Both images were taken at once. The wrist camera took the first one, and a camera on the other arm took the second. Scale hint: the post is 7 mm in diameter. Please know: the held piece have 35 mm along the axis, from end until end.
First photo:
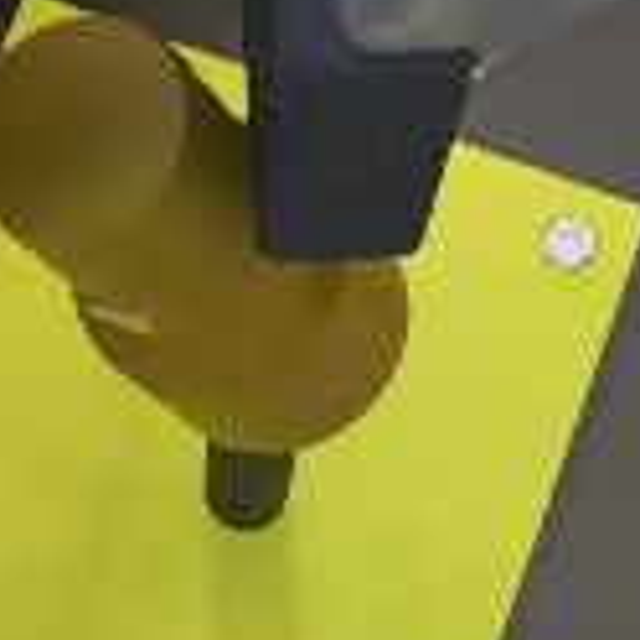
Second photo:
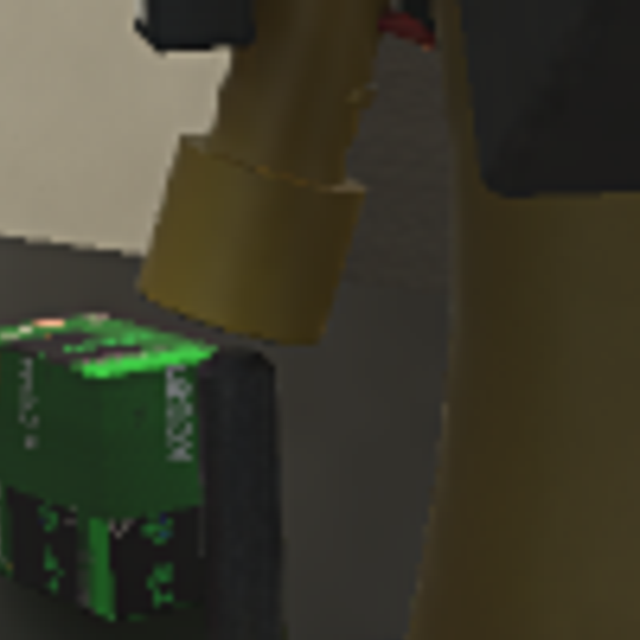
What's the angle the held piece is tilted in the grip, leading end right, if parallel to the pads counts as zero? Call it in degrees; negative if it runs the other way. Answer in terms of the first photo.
19

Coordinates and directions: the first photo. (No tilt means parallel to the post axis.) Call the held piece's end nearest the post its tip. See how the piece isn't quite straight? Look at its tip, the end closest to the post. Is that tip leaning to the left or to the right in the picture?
Right

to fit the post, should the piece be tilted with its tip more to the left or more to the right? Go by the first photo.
left

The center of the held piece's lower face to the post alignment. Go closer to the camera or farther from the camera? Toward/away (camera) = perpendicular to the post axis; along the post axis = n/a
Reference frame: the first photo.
Farther

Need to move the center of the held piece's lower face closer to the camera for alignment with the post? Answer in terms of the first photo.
No
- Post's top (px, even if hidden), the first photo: (272, 299)
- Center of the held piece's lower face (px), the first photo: (277, 322)
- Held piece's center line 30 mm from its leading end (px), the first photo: (108, 158)
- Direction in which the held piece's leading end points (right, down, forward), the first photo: [0.38, 0.27, 0.88]
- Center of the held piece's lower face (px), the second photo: (229, 314)
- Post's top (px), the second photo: (234, 351)
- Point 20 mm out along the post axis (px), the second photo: (222, 118)
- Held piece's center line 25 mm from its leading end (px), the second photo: (309, 34)
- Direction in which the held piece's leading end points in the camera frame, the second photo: [-0.24, 0.94, 0.22]
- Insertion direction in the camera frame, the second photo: [0.08, 0.98, 0.18]
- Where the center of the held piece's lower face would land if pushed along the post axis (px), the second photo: (230, 346)
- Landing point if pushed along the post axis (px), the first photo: (275, 334)
